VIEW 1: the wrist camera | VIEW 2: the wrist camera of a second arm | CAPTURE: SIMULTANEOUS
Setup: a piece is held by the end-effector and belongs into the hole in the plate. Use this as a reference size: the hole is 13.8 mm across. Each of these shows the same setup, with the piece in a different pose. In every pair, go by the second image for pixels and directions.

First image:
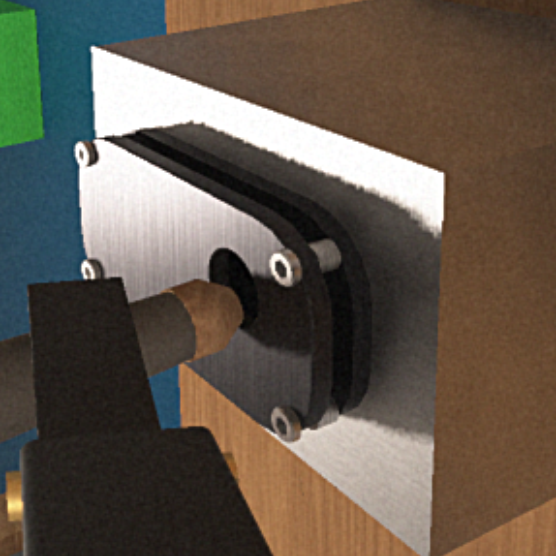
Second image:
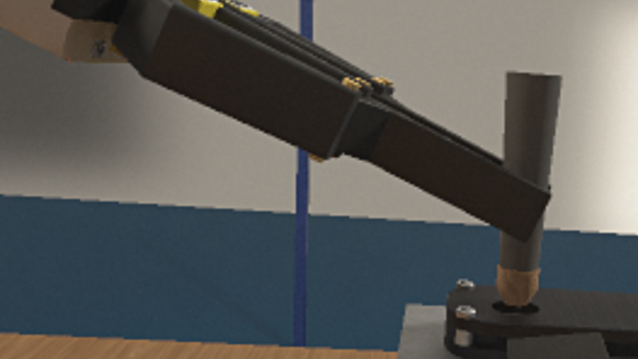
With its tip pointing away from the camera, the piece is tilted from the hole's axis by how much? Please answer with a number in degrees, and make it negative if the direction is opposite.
-2

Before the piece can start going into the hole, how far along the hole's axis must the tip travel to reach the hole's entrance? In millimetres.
0.3 mm

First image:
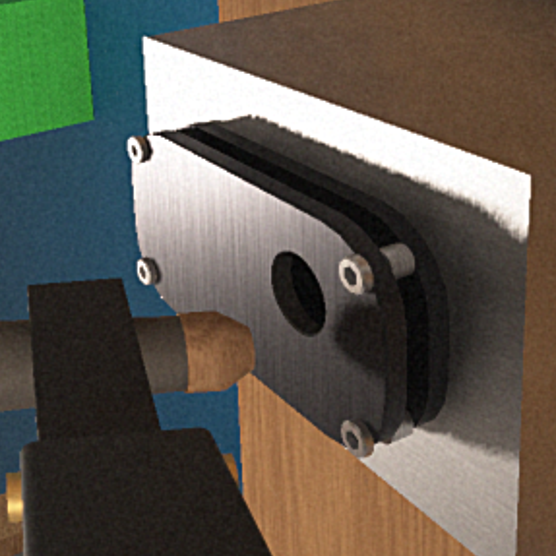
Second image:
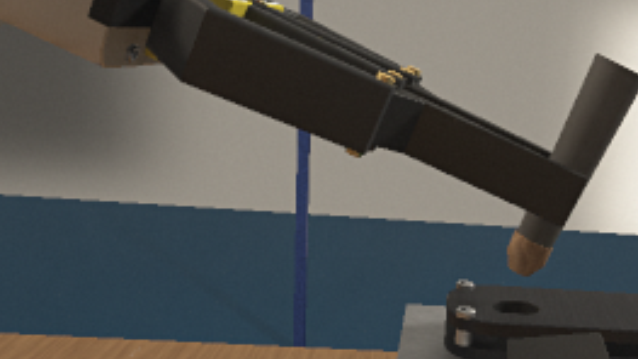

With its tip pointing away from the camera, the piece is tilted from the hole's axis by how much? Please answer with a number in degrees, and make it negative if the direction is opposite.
+1

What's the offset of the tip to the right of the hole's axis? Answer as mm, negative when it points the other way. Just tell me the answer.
0.0

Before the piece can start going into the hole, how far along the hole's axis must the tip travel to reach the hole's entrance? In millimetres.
9.4 mm

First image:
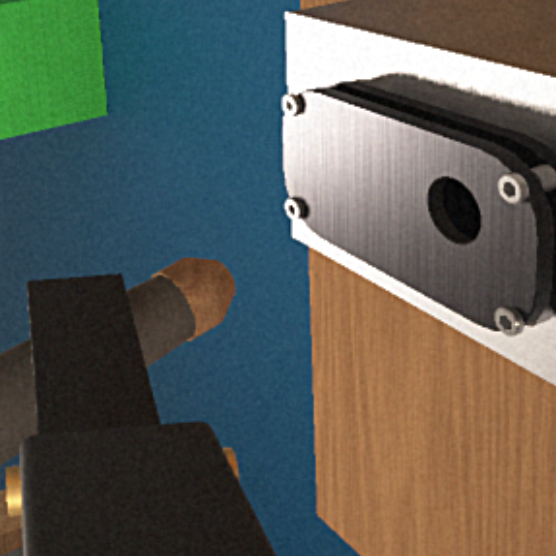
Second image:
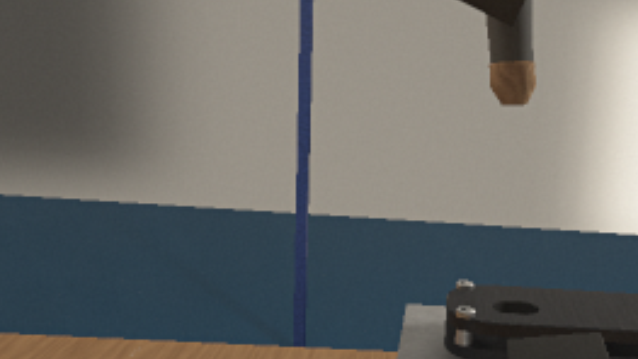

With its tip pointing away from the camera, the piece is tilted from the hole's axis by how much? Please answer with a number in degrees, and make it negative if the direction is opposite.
-7

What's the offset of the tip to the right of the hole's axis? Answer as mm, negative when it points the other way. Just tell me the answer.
-5.0

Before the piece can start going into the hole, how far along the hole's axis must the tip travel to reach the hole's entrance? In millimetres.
60.3 mm

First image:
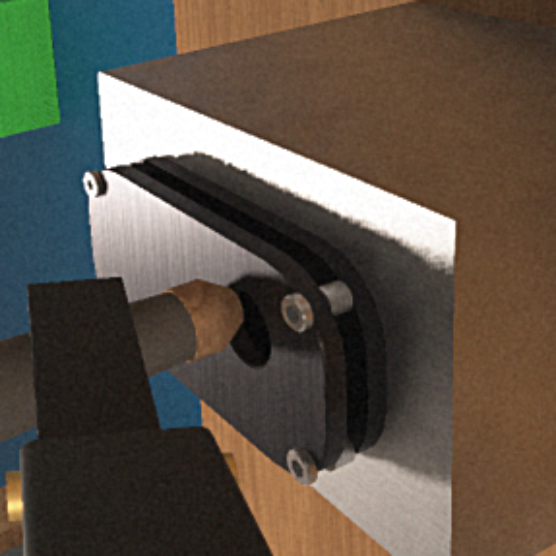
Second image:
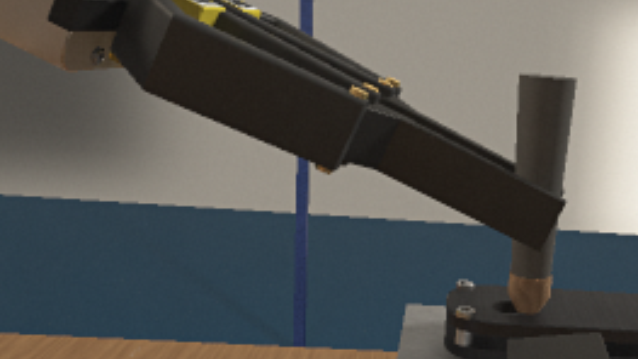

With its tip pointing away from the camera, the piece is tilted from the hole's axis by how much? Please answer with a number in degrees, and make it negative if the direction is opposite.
0

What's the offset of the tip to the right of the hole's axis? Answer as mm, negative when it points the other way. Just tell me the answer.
+3.7

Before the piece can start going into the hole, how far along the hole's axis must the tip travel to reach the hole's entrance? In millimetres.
0.2 mm
